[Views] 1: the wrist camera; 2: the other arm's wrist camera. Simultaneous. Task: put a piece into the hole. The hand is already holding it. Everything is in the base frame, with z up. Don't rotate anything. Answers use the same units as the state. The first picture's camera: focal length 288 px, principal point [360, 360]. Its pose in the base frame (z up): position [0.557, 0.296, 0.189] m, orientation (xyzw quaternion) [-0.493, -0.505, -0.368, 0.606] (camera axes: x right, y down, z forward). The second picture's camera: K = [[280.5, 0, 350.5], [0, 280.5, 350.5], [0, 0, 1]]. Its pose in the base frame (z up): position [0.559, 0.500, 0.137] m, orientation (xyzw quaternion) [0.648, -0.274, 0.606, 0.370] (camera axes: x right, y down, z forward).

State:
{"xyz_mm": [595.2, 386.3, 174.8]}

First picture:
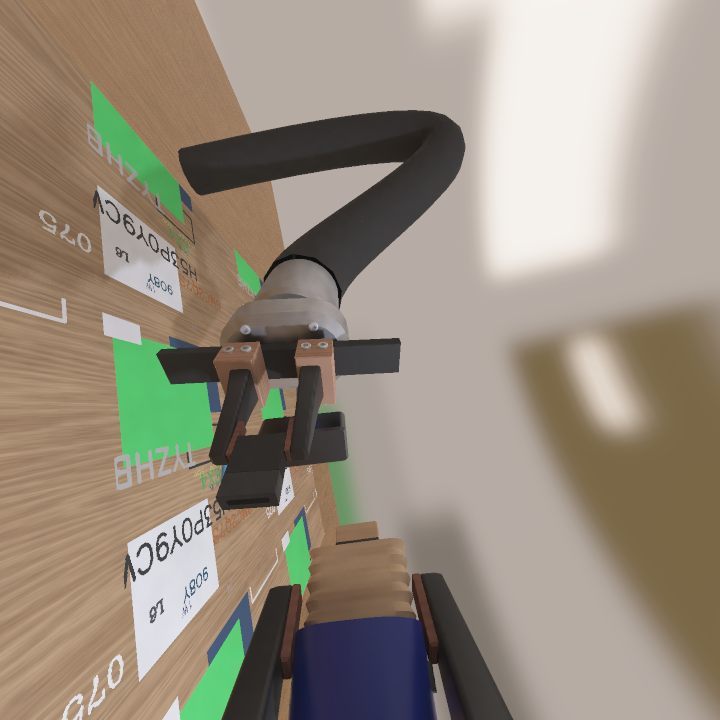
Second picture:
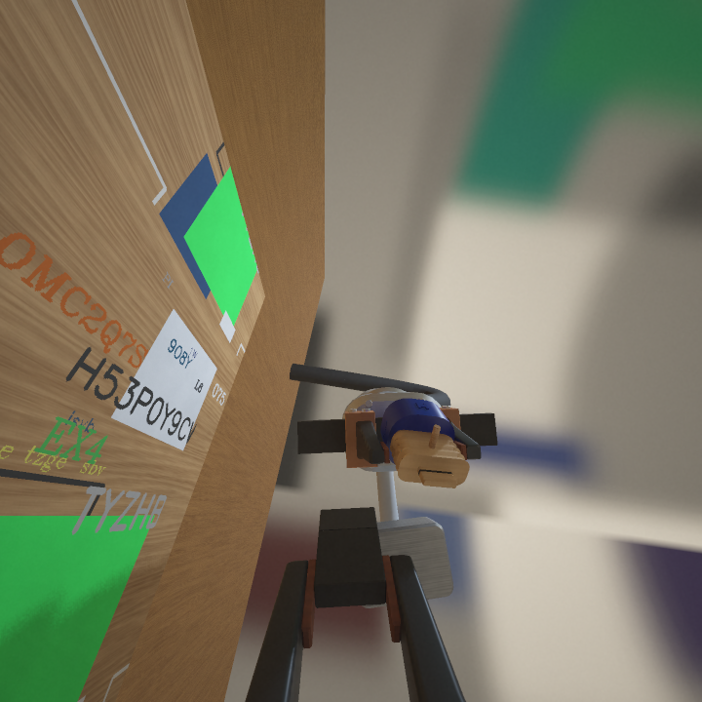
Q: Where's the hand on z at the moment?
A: 174.8
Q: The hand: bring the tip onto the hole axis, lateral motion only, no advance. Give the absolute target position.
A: [586.2, 379.2, 142.8]
